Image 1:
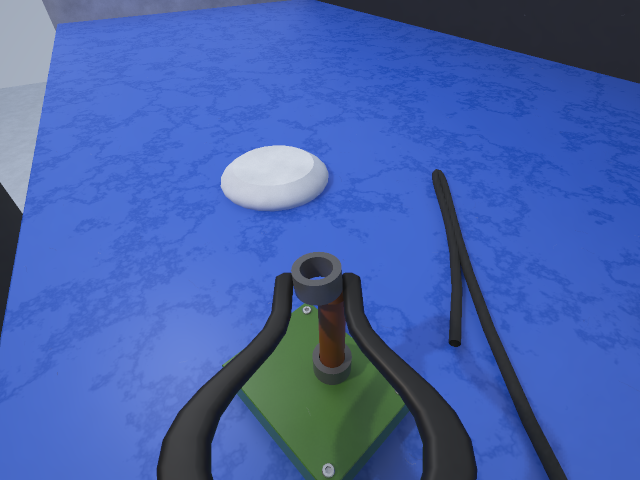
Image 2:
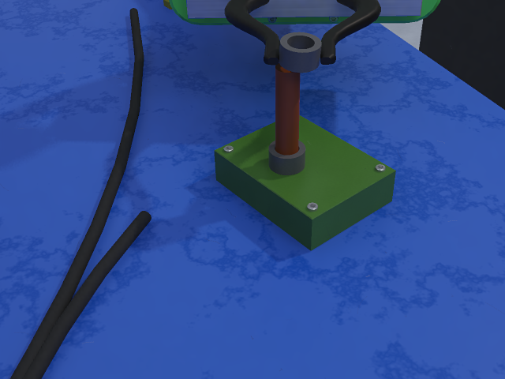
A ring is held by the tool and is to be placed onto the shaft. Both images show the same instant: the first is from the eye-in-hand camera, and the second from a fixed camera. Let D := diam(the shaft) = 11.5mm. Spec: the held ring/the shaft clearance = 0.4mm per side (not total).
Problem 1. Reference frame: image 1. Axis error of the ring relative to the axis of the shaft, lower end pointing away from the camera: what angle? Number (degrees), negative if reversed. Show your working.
If it were straight, the ring would be seen about 41° from end-on
It's seen about 45° from end-on
Its back end leans 45 - 41 = 4° away from the camera, so its lower end points toward the camera
Final answer: -4
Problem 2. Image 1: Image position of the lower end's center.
(318, 287)
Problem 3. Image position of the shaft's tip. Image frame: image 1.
(332, 292)
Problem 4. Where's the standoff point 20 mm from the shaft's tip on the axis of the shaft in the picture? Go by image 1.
(332, 255)
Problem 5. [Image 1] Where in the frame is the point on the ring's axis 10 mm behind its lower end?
(316, 268)
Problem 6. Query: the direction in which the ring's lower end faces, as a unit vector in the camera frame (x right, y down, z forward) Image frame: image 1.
[0.08, 0.79, 0.61]
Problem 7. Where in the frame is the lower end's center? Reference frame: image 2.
(299, 62)
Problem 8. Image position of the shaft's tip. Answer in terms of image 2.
(287, 66)
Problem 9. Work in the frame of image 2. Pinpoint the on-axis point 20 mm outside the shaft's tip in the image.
(288, 25)
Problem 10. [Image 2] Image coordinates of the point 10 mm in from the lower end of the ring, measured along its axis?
(300, 42)
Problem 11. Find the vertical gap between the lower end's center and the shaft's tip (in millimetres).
2.4 mm
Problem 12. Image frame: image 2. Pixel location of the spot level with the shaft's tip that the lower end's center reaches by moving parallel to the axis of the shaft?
(299, 67)
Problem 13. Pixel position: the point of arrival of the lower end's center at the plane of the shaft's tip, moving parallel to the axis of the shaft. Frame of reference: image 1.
(318, 292)
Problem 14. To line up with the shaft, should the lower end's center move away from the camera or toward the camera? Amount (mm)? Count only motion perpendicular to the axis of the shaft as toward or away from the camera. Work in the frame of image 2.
away, 0.6 mm
